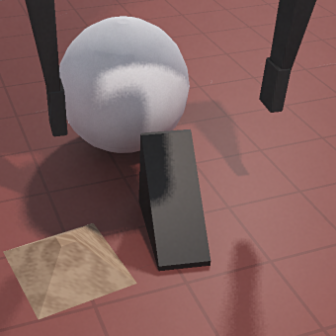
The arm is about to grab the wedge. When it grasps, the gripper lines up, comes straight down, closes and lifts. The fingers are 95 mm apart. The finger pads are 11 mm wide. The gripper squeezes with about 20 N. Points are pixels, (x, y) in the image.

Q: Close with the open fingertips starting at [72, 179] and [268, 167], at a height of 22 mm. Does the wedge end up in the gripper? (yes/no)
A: yes
